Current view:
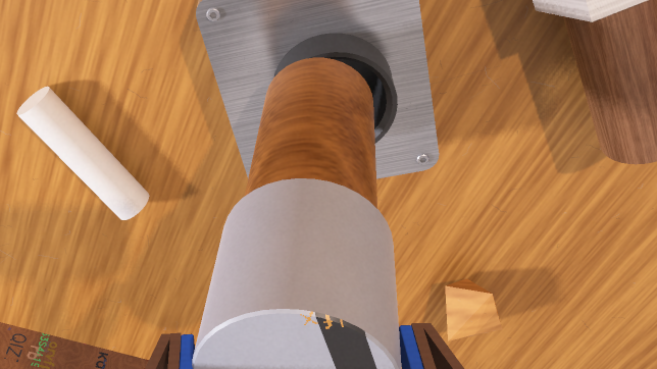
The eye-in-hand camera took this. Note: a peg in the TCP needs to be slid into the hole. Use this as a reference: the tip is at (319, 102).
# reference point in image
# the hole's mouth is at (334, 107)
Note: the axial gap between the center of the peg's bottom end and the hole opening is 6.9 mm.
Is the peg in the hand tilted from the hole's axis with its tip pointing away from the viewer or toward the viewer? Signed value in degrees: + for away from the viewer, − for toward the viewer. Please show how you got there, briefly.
If it were straight, the peg would be seen about 32° from end-on
It's seen about 31° from end-on
Its tail end leans 32 - 31 = 1° toward the viewer, so its tip points away from the viewer
Answer: 1

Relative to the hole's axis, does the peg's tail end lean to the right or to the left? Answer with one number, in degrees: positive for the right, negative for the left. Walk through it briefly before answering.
Tip at (319, 102)
50 mm back along its center line: (309, 213)
If it were straight, that would be at (329, 215)
The difference has a component of 19.3 px to the left
At about 4.37 px/mm, that's 19.3 / 4.37 = 4.4 mm
Its tail end leans asin(4.4 / 50) = 5° that way, so its tip points to the right
Answer: -5

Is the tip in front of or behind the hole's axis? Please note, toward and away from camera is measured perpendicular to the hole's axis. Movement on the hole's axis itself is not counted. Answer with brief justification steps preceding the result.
Tip at (319, 102), hole at (334, 107)
Gap along the axis ≈ 6.9 mm
Pushed straight in, it lands at (318, 90)
Its miss has a component of 19.2 px toward the viewer
Scale that way ≈ 2.85 px/mm
Offset = 19.2 / 2.85 = 6.7 mm
Answer: In front
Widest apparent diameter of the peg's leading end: 93 px
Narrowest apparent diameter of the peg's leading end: 79 px
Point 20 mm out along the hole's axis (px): (339, 145)
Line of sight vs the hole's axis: 32 deg
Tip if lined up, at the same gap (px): (336, 119)
